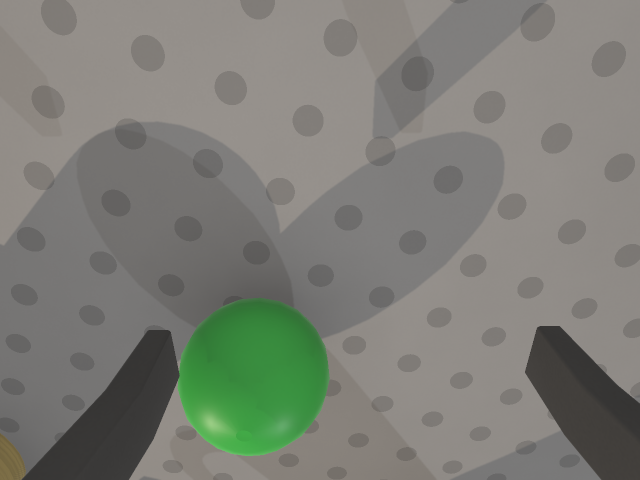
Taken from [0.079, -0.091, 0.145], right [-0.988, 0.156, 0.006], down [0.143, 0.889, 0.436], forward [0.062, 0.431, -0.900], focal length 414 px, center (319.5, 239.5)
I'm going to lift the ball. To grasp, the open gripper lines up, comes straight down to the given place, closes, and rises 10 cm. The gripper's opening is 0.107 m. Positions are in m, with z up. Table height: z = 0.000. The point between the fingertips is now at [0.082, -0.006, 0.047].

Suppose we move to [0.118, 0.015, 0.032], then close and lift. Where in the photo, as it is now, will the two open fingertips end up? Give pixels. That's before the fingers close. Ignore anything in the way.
[108, 383] and [405, 380]

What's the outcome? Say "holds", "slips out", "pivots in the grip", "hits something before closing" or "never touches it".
holds

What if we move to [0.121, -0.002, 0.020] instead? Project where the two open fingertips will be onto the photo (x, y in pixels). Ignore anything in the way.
[97, 326] and [387, 323]

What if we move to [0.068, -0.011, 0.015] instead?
[235, 278] and [529, 275]

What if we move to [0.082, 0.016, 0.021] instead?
[213, 351] and [495, 348]
